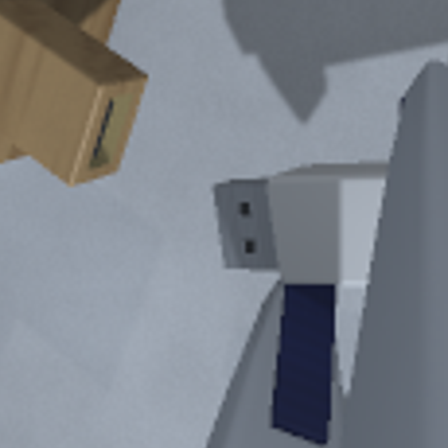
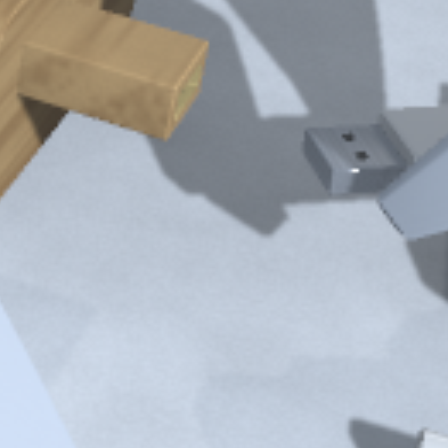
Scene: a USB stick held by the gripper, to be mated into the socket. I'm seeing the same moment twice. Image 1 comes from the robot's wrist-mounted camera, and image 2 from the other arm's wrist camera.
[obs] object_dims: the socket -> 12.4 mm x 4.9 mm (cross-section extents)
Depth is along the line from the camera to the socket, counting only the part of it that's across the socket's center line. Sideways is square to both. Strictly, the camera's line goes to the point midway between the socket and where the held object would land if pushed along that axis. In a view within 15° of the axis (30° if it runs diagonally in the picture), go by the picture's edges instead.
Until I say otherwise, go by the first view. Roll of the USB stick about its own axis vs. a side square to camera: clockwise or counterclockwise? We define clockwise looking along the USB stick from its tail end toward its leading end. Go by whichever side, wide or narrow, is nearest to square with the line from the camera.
counterclockwise
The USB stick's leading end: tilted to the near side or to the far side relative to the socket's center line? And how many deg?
23° to the far side
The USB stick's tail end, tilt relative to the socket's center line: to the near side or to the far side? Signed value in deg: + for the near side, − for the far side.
23
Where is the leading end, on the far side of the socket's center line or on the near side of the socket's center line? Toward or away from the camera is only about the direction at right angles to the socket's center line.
far side
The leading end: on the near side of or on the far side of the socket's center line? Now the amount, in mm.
4.6 mm to the far side
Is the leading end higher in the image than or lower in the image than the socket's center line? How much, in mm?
0.8 mm lower
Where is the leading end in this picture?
(227, 223)
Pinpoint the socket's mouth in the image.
(110, 131)
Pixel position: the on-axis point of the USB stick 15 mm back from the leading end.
(310, 223)
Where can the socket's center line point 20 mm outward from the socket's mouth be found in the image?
(209, 203)
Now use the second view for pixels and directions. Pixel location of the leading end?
(316, 160)
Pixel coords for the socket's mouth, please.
(188, 90)
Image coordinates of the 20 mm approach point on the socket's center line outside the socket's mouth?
(314, 128)
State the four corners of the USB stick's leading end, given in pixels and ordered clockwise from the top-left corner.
(305, 127), (333, 170), (328, 195), (301, 152)
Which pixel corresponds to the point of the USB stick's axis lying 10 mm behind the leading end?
(379, 157)
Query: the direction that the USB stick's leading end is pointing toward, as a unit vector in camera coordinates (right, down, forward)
[-0.99, 0.04, -0.12]
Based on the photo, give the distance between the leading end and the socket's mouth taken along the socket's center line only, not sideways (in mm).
21.9
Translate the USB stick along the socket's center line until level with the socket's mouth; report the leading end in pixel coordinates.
(178, 118)
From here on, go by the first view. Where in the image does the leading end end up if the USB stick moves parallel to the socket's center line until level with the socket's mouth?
(120, 145)
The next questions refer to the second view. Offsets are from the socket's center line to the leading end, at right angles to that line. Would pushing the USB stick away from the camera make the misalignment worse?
No
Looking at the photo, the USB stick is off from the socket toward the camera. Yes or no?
Yes
